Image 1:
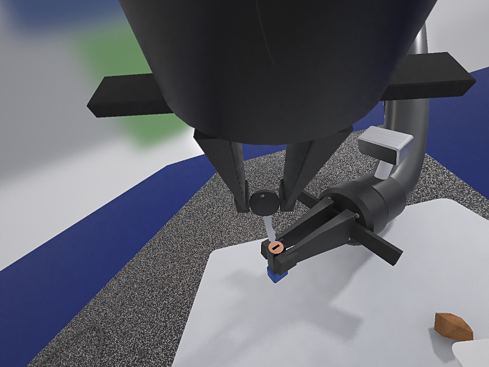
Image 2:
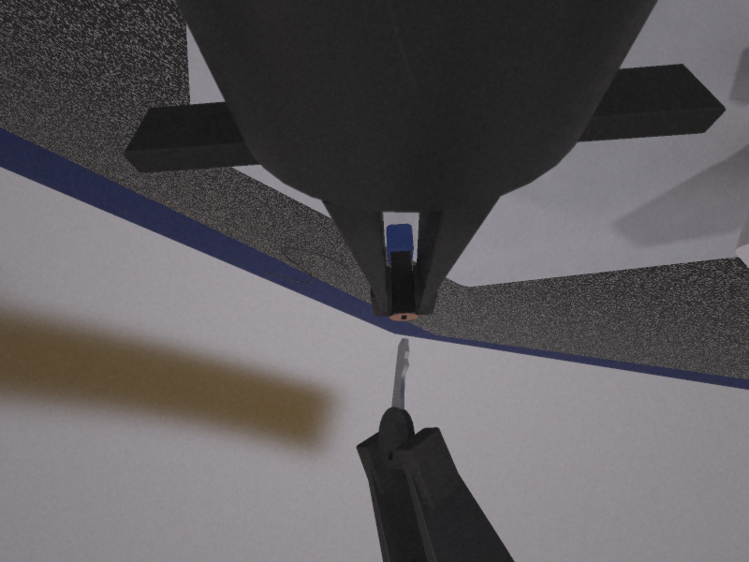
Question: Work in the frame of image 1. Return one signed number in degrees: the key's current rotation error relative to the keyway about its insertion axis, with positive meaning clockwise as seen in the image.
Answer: 33
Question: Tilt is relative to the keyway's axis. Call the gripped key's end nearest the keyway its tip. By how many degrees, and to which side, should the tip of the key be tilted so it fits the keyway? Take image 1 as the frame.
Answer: 7° to the left
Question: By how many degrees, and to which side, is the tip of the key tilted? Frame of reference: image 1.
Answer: 7° to the right
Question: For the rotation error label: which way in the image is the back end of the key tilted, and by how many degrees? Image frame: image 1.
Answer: Left, 7°
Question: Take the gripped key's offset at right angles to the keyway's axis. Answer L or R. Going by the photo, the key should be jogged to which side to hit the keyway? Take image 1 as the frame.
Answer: R
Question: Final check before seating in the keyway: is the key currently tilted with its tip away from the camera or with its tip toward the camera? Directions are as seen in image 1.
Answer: It is tilted with its tip 7° toward the camera.
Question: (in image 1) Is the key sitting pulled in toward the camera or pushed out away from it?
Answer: Pulled in toward the camera, 1.2 mm.
